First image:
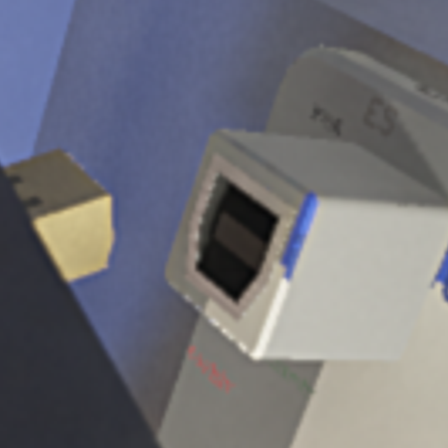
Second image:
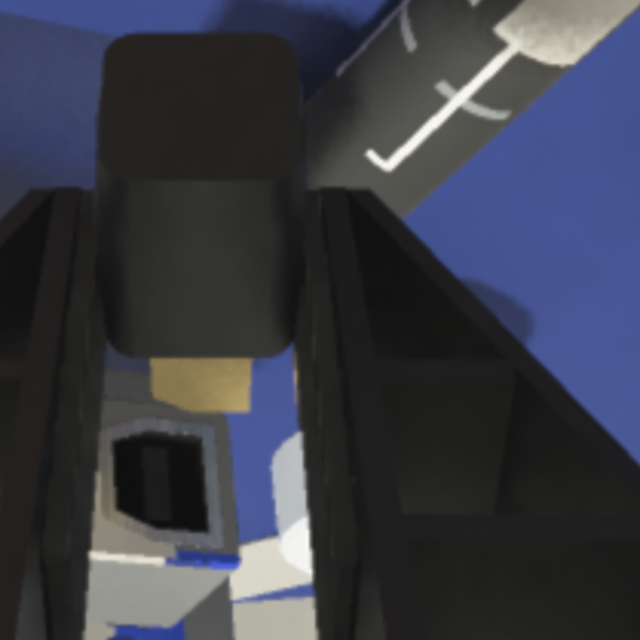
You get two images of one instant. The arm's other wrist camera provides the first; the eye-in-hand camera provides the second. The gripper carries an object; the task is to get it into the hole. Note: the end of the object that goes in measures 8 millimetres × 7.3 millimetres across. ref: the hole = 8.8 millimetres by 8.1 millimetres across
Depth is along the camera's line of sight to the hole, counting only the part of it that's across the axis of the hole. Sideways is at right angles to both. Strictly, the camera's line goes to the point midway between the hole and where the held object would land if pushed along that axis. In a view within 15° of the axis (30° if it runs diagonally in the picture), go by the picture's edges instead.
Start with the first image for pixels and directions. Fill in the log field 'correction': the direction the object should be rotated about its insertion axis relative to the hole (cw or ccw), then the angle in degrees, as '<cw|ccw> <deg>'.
ccw 4

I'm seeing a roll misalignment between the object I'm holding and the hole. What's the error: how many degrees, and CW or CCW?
4° CW

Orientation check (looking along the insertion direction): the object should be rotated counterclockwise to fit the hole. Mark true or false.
True

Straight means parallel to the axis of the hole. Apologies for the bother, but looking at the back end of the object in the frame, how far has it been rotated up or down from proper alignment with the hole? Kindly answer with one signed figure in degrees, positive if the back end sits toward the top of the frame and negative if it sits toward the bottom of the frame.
-21°

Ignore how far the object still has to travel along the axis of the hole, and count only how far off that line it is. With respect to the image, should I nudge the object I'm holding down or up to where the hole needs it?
down

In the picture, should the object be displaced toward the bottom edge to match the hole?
Yes

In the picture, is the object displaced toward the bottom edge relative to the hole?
No

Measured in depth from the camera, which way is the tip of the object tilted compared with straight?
Toward the camera

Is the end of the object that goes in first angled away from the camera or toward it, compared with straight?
toward

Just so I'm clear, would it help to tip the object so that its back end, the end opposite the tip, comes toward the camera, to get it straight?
Yes

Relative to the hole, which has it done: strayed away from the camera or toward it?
away

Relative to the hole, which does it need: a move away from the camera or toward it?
toward

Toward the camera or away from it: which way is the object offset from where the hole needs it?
Away
